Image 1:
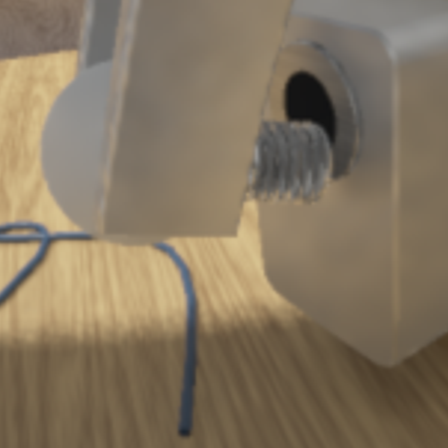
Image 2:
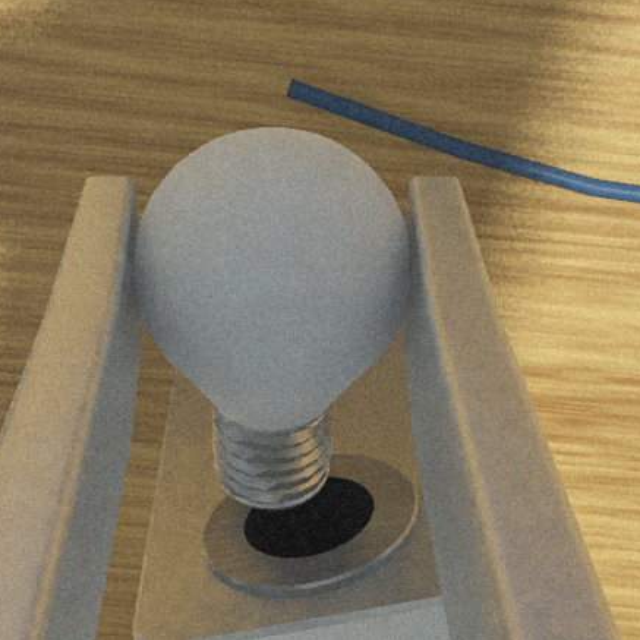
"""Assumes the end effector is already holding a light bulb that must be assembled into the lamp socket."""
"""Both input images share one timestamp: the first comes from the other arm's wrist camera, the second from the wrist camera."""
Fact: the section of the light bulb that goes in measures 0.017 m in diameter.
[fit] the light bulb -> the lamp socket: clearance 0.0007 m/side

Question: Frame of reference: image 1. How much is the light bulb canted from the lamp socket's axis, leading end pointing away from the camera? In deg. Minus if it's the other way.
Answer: -4
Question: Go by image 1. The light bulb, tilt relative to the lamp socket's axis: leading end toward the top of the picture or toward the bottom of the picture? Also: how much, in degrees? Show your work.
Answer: Leading end at (313, 163)
50 mm back along its center line: (69, 146)
If it were straight, that would be at (87, 242)
The difference has a component of 98.2 px toward the top of the picture
At about 5.68 px/mm, that's 98.2 / 5.68 = 17.3 mm
Its rear end leans asin(17.3 / 50) = 20° that way, so its leading end points toward the bottom of the picture
Answer: down, 20 degrees
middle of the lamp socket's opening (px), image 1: (308, 113)
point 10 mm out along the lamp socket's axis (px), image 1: (269, 125)
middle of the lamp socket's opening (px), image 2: (308, 515)
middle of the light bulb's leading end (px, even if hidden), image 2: (272, 467)
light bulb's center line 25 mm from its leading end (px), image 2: (272, 340)
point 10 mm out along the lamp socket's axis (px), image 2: (292, 455)
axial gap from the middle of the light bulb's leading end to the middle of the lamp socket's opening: 2.9 mm
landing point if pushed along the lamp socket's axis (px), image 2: (276, 484)
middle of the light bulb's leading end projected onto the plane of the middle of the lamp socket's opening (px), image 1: (324, 159)
